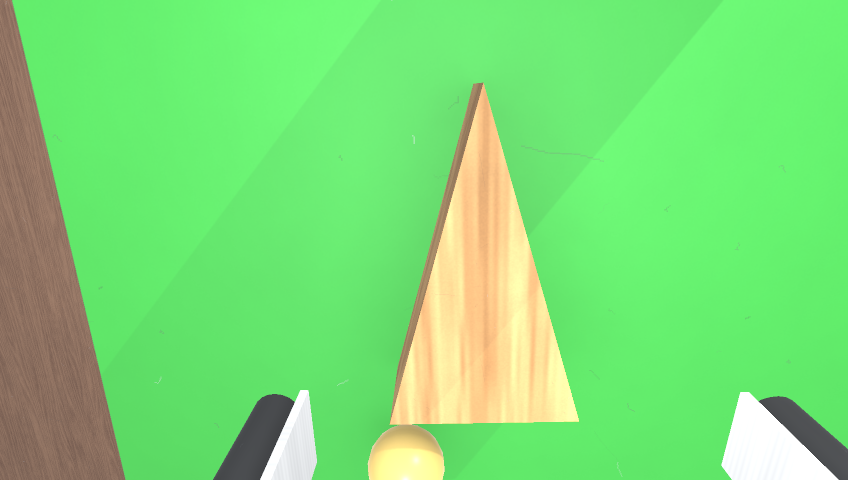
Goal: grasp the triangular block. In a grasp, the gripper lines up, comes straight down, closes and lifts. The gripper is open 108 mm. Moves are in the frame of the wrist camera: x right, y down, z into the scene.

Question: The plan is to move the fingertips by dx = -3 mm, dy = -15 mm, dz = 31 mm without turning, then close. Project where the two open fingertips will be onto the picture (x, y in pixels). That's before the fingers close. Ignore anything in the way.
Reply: (326, 342) and (654, 342)

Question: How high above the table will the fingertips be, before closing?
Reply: 43 mm

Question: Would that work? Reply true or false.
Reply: false

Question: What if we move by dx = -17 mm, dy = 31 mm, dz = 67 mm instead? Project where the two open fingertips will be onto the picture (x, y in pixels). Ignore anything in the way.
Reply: (311, 433) and (573, 435)
